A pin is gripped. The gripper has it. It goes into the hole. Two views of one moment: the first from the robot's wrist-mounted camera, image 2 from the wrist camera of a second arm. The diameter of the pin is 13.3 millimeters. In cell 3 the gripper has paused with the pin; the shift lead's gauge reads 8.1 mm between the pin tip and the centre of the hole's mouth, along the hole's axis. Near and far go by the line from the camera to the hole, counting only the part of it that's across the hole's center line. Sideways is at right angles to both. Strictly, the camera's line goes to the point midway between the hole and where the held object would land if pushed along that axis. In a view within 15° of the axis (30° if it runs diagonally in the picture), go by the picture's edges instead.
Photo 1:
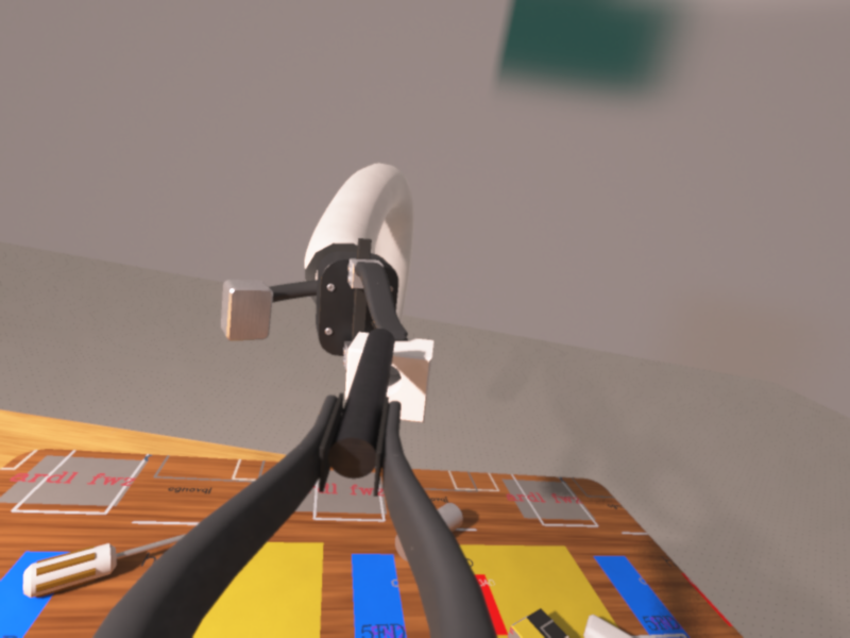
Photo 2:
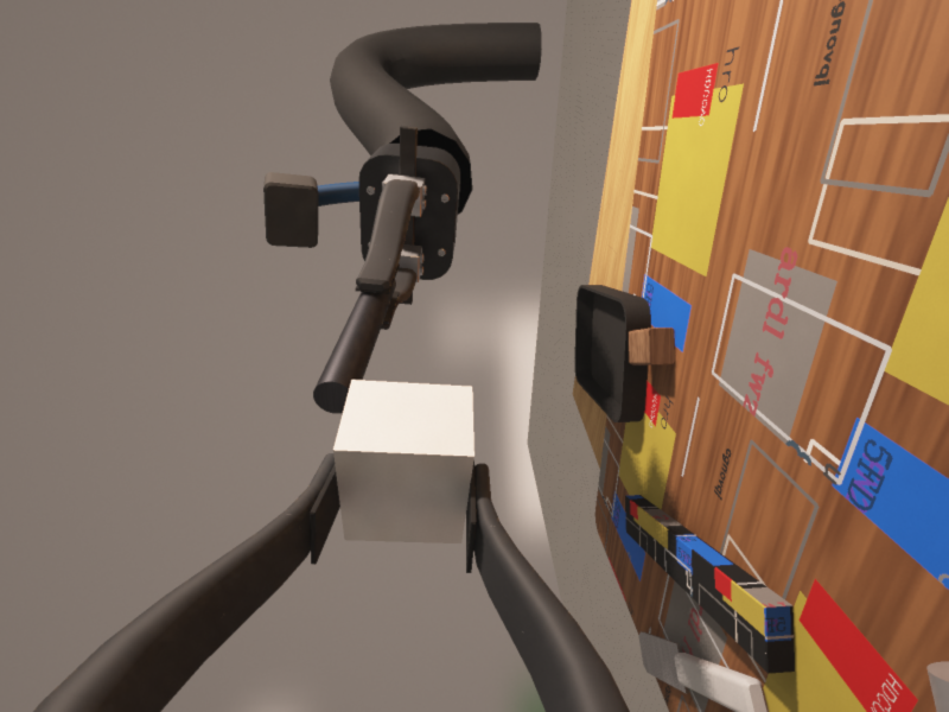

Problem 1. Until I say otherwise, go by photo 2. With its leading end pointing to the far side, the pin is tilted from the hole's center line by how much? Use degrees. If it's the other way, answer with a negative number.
-3
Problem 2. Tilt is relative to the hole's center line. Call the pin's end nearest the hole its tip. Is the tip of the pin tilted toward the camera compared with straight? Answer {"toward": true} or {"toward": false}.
{"toward": true}
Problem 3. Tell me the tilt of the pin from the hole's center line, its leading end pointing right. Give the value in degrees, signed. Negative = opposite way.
-4
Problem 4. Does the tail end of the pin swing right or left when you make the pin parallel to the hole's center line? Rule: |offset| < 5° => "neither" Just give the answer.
neither
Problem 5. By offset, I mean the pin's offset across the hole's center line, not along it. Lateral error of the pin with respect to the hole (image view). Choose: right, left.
Left
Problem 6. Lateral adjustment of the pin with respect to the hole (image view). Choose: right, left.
Right
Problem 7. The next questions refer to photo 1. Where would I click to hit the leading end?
[380, 342]
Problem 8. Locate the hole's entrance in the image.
[385, 379]
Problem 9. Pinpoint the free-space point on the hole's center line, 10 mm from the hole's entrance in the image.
[382, 388]
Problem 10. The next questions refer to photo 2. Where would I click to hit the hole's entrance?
[399, 425]
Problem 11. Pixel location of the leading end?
[333, 398]
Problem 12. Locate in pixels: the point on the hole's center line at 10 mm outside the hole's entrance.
[402, 403]
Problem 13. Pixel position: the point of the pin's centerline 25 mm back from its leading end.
[351, 354]
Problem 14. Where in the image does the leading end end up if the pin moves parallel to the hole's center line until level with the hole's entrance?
[328, 416]
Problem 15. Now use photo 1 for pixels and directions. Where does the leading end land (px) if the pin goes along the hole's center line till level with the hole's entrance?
[383, 336]
